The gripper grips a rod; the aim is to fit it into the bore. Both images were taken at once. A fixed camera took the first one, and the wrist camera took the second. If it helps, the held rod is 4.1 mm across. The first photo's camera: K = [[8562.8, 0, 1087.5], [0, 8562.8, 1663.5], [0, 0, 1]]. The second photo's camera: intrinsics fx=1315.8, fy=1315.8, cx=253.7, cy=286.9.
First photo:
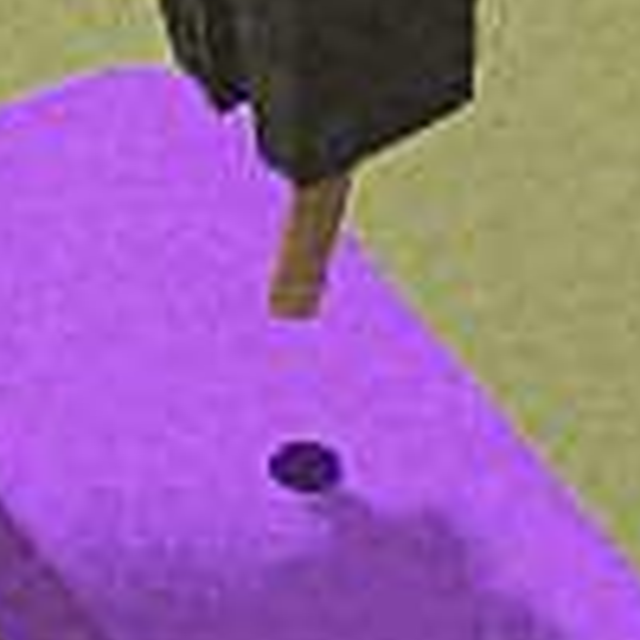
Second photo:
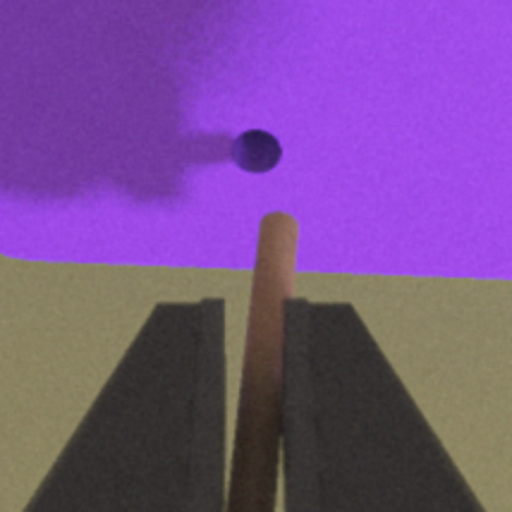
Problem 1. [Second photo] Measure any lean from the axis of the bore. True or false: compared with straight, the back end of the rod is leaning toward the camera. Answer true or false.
false
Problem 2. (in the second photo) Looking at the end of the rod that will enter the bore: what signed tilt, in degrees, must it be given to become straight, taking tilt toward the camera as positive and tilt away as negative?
-10°
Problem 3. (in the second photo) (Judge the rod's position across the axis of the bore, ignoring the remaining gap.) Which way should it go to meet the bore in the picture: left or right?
Left
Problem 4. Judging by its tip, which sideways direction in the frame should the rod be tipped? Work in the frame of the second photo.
Left
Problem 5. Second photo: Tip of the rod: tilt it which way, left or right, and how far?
2° to the left
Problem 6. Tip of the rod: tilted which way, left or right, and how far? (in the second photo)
2° to the right
